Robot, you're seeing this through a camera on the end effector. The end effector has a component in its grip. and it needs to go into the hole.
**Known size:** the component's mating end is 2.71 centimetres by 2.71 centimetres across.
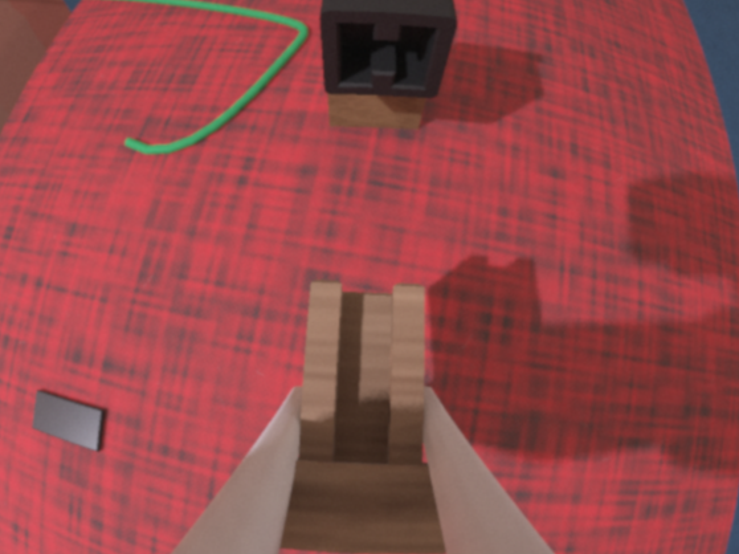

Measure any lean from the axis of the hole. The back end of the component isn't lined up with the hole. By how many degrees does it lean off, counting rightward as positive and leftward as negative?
-1.6°
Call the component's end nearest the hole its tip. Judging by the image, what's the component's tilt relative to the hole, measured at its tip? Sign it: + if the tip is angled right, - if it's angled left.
1.6°
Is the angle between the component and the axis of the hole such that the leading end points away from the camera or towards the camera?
Away
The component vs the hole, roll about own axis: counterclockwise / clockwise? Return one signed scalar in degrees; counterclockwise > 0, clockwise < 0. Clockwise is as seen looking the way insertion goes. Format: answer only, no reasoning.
+1.4
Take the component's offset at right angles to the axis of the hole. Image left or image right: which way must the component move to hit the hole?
Image right
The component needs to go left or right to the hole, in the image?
Right
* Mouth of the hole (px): (385, 58)
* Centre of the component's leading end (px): (367, 298)
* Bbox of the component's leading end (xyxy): [317, 280, 418, 314]
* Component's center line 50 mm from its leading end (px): (359, 490)
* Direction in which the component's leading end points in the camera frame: [0.03, -0.94, 0.34]
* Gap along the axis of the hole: 83.6 mm
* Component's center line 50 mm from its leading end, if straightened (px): (365, 487)
